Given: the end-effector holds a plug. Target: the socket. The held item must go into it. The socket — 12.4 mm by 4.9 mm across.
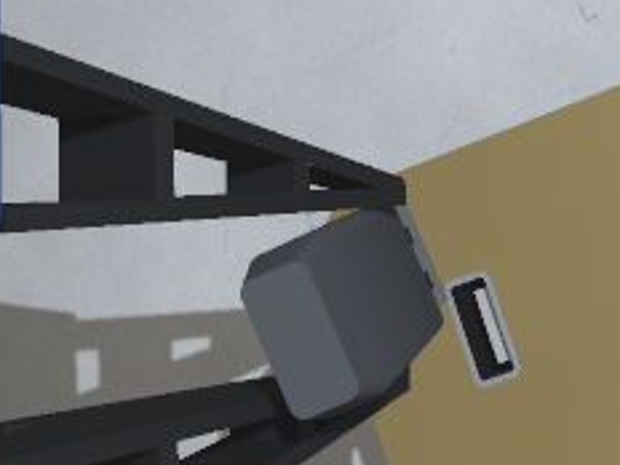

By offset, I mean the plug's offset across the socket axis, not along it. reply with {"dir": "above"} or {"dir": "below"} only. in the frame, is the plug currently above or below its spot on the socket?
{"dir": "above"}
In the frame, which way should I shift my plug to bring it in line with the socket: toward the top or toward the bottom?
bottom
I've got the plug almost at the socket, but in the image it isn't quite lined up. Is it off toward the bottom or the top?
top
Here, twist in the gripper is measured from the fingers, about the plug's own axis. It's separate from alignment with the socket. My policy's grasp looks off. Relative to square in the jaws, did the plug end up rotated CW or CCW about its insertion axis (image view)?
CCW
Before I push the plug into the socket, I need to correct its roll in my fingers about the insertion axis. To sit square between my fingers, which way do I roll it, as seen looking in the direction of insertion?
Clockwise
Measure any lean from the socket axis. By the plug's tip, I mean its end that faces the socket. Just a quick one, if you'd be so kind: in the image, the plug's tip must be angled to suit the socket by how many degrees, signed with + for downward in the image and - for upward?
+6°
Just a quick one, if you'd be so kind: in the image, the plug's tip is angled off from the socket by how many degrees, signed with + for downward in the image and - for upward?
-6°
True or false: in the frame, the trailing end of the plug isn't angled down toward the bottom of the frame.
False
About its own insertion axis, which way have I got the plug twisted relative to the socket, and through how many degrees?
Counterclockwise, through 3 degrees.
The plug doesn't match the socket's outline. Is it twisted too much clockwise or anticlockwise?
anticlockwise
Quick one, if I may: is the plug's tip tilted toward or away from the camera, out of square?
Away
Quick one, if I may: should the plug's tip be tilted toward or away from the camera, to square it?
Toward
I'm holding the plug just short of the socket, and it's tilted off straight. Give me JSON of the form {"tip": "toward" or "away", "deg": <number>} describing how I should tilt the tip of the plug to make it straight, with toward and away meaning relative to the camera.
{"tip": "toward", "deg": 15}
